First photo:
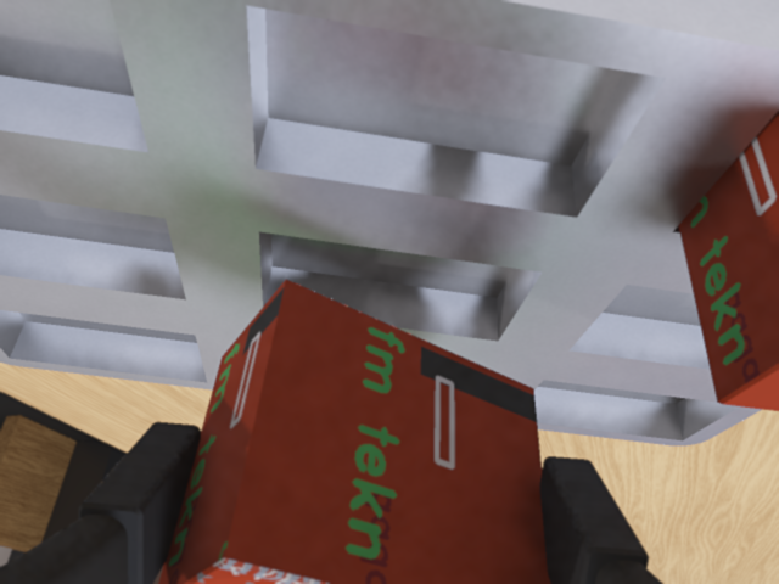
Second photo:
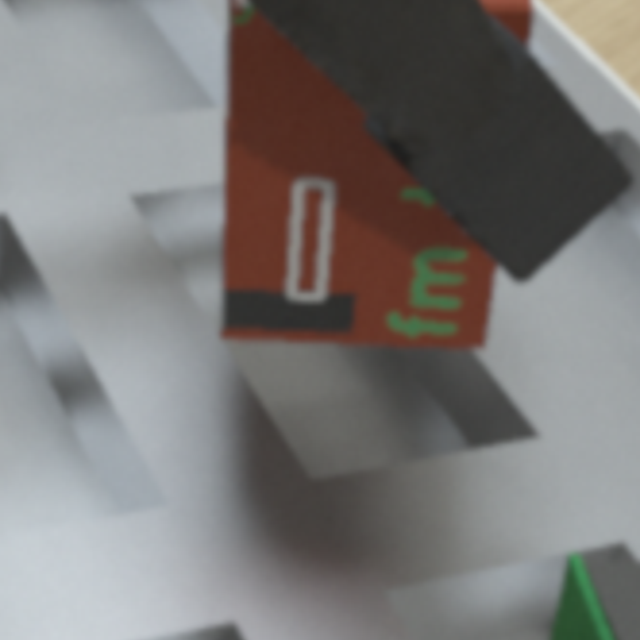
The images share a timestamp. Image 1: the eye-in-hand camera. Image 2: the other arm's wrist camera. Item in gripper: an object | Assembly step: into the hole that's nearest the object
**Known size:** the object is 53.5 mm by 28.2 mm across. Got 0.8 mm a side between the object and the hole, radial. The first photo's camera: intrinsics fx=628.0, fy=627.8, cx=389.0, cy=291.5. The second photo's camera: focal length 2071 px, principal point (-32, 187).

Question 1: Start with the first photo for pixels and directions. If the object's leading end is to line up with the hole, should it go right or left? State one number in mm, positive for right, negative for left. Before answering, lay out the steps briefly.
Leading end at (379, 370), hole at (391, 292)
Gap along the axis ≈ 19.1 mm
Pushed straight in, it lands at (386, 287)
Its miss has a component of 5.7 px left
Scale that way ≈ 4.75 px/mm
Offset = 5.7 / 4.75 = 1.2 mm
Answer: 1.2
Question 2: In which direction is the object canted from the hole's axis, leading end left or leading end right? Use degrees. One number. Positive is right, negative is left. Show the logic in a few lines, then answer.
Leading end at (379, 370)
30 mm back along its center line: (366, 527)
If it were straight, that would be at (365, 533)
The difference has a component of 0.7 px right
At about 6.06 px/mm, that's 0.7 / 6.06 = 0.1 mm
Its tail end leans asin(0.1 / 30) = 0° that way
Answer: 0
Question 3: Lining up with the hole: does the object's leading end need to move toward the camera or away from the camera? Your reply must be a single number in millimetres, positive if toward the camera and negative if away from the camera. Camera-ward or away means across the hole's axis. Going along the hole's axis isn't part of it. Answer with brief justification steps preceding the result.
The first photo: leading end at (379, 370), hole at (391, 292)
The second photo: leading end at (343, 192), hole at (322, 308)
Let g be the gap along the axis, d the offset away from the first photo's camera, and s the offset to the right in the first photo
s ≈ -1.2 mm
In the first photo it looks 15.2 mm out along the axis: 0.85 g + 0.53 d = 15.2
In the second photo it looks -0.6 mm across the axis (right is positive): 0.77 d - 0.64 s = -0.6
Solving: g = 19.0 mm, d = -1.8 mm
Answer: -1.8
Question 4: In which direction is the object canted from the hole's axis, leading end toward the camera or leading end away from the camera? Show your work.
If it were straight, the object would be seen about 65° from end-on
It's seen about 57° from end-on
Its tail end leans 65 - 57 = 8° toward the camera, so its leading end points away from the camera
Answer: Away
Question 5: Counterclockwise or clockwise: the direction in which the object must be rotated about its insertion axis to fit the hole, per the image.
counterclockwise
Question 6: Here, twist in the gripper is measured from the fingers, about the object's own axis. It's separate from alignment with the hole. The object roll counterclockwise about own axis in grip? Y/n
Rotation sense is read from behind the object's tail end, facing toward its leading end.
No
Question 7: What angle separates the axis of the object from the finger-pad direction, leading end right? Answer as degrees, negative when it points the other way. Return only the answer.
0
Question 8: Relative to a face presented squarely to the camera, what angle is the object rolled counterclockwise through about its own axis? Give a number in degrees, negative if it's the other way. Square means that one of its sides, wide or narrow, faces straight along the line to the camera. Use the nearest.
-30
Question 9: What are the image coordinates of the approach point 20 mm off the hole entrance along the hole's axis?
(384, 379)
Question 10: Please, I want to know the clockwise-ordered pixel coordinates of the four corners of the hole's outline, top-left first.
(258, 231), (542, 272), (498, 341), (263, 310)
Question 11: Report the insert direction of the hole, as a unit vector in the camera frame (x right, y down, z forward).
[0.07, -0.84, 0.53]
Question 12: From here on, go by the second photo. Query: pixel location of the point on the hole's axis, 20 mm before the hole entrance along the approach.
(351, 177)
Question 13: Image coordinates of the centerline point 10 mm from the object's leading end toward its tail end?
(349, 124)
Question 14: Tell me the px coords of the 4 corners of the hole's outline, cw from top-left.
(129, 195), (330, 168), (541, 437), (311, 479)
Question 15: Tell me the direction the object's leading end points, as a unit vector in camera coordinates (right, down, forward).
[0.05, 0.78, 0.62]
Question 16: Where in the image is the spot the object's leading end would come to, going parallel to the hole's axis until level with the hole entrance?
(315, 317)
